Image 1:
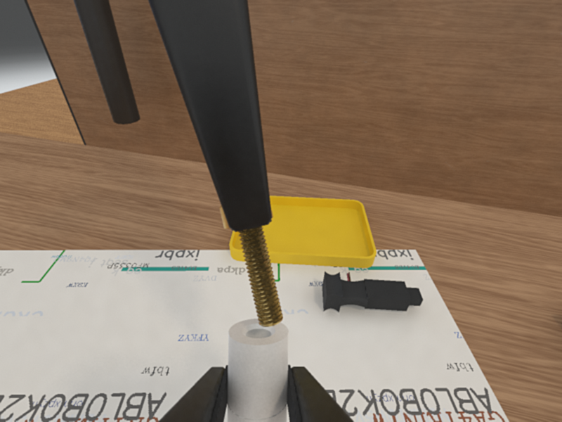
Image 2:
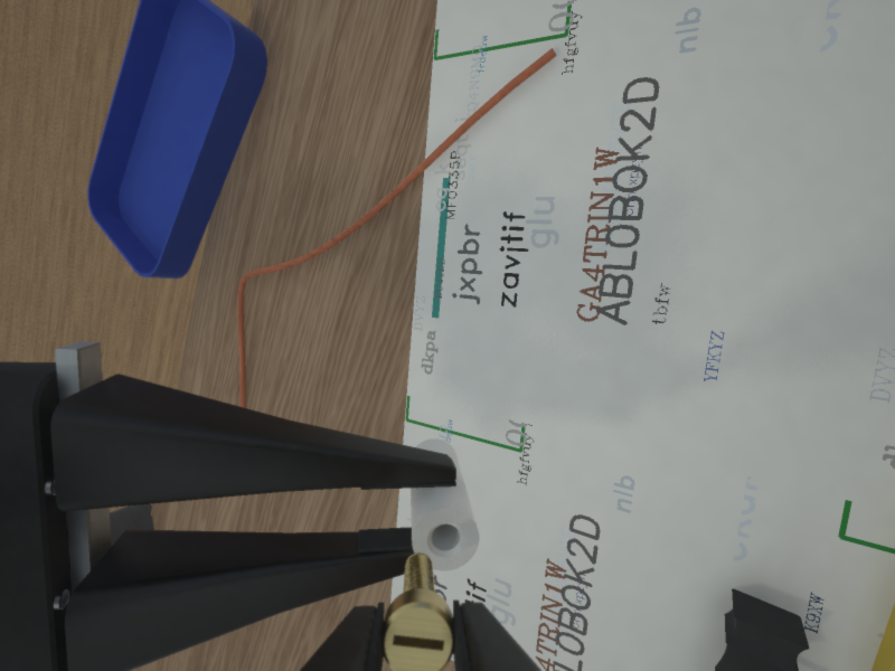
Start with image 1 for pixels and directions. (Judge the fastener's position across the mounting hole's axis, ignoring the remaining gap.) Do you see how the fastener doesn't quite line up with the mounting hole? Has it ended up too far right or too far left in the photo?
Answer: It's ended up too far right.
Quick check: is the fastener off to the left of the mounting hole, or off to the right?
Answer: It's off to the right.
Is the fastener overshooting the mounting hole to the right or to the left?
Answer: right
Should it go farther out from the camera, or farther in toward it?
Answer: Farther out from the camera, 8.1 mm.
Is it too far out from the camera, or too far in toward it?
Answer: Too far in toward the camera, 8.1 mm.
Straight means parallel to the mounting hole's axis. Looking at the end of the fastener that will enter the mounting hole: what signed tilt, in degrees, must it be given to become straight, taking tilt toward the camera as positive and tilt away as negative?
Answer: 3°
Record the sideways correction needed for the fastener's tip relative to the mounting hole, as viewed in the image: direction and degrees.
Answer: Left, 13°
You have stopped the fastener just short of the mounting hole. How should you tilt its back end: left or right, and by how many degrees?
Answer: Right, 13°
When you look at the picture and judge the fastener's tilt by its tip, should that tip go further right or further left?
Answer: The tip should go further left.
